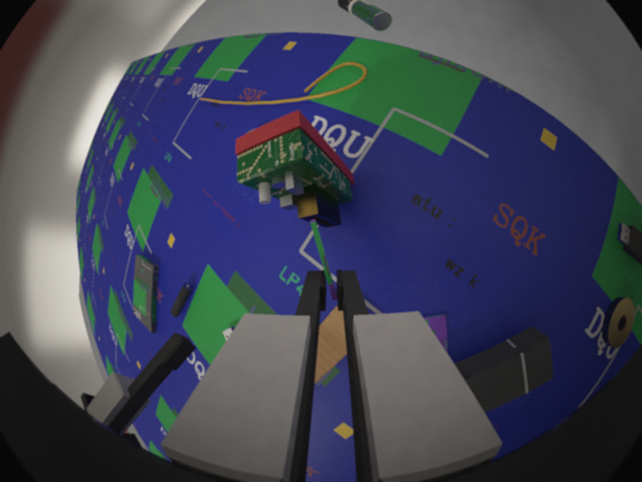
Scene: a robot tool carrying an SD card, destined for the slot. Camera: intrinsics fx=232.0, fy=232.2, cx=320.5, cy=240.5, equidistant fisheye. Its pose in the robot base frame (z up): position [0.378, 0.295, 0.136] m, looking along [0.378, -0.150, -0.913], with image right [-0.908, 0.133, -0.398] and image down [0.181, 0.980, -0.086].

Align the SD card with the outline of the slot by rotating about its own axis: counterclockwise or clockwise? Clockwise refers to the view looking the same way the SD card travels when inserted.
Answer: counterclockwise

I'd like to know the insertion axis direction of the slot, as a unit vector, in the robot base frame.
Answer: [-0.02, -1.00, 0.00]

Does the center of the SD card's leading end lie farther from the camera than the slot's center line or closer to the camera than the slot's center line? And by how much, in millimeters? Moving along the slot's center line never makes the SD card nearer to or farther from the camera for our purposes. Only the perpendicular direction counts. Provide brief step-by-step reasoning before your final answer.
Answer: Leading end at (314, 226), slot at (322, 221)
Gap along the axis ≈ 4.1 mm
Pushed straight in, it lands at (313, 216)
Its miss has a component of 5.8 px closer to the camera
Scale that way ≈ 0.5 px/mm
Offset = 5.8 / 0.5 = 11.6 mm
Final answer: 11.6 mm closer

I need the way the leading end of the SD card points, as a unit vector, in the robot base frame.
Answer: [0.14, -0.99, 0.05]

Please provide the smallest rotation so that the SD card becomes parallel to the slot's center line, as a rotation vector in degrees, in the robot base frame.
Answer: [3, 0, -9]

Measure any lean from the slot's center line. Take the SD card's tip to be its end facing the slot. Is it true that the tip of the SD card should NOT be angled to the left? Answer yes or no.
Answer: yes

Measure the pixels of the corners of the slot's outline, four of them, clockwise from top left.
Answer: (307, 218), (314, 216), (334, 225), (328, 226)

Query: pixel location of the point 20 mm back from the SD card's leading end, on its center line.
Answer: (327, 270)

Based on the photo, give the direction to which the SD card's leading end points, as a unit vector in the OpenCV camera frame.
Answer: [-0.28, -0.95, 0.15]

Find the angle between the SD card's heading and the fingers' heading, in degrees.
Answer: 71

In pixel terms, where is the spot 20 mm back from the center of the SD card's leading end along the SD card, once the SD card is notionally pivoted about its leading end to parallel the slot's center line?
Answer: (319, 271)
